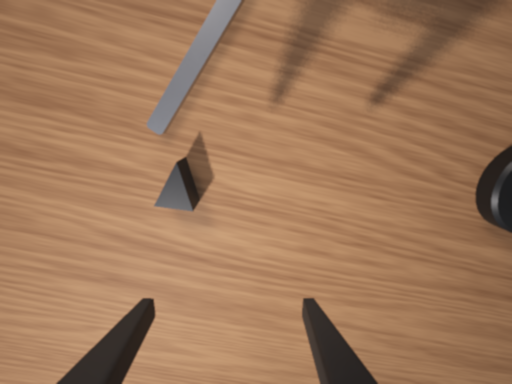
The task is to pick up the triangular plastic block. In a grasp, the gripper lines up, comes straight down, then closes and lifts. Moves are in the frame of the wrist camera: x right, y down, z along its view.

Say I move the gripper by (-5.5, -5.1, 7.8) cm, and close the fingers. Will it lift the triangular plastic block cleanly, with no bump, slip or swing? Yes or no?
No
